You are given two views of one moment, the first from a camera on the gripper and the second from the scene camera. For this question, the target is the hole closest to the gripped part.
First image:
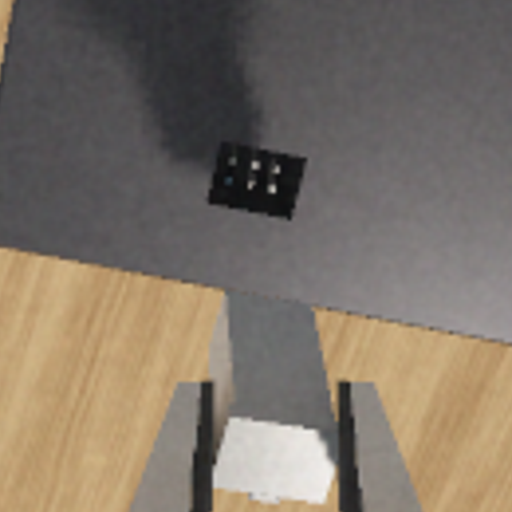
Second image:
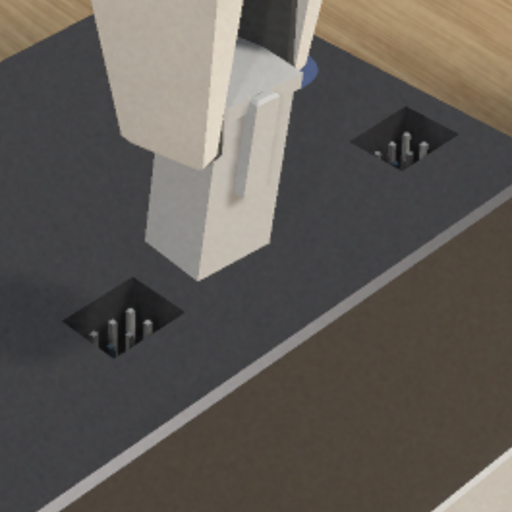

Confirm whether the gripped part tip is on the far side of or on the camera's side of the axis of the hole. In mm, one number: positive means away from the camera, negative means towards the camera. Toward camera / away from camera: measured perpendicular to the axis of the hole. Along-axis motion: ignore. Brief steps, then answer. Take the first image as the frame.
The first image: tip at (260, 325), hole at (256, 180)
The second image: tip at (206, 244), hole at (123, 316)
Let g be the gap along the axis, d the offset away from the first image's camera, and s the offset to the right in the first image
s ≈ -0.5 mm
In the first image it looks 17.3 mm out along the axis: 0.42 g + 0.91 d = 17.3
In the second image it looks 7.8 mm out along the axis: 0.75 g - 0.35 d + 0.56 s = 7.8
Solving: g = 16.2 mm, d = 11.6 mm
Answer: +11.6
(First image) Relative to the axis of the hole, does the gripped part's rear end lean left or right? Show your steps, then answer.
Tip at (260, 325)
20 mm back along its center line: (274, 440)
If it were straight, that would be at (265, 427)
The difference has a component of 9.2 px right
At about 9.36 px/mm, that's 9.2 / 9.36 = 1.0 mm
Its rear end leans asin(1.0 / 20) = 3° that way, so its tip points left
Answer: Right
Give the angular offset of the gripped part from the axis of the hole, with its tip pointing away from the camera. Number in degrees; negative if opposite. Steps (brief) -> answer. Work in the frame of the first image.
Tip at (260, 325)
20 mm back along its center line: (274, 440)
If it were straight, that would be at (265, 427)
The difference has a component of 13.9 px away from the camera
At about 8.21 px/mm, that's 13.9 / 8.21 = 1.7 mm
Its rear end leans asin(1.7 / 20) = 5° that way, so its tip points towards the camera
Answer: -5
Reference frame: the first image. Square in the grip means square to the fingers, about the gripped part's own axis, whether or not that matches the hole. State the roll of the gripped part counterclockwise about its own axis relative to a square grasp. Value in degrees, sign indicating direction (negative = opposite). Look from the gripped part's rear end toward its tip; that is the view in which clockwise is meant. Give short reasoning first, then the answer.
Across its tip, its midline runs from (216, 317) to (303, 332)
Square in the fingers, that would run from (215, 327) to (305, 322)
So it's rolled about 15° clockwise
Answer: -15
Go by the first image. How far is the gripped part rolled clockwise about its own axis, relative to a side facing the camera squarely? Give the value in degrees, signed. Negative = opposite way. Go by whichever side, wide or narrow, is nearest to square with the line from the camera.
+21
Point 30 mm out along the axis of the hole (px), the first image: (262, 299)
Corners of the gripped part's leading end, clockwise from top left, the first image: (224, 288), (312, 303), (294, 361), (207, 346)
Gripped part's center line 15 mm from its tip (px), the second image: (221, 135)
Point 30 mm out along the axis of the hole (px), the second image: (118, 110)
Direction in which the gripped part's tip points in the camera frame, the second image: [-0.06, 0.81, 0.59]
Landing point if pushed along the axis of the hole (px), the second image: (205, 352)
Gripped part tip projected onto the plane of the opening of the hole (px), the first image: (257, 259)
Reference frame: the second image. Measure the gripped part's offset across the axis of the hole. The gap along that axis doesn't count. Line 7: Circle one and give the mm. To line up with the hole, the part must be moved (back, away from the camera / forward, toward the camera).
Back, away from the camera, 6.2 mm
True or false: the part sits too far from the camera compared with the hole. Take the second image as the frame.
False
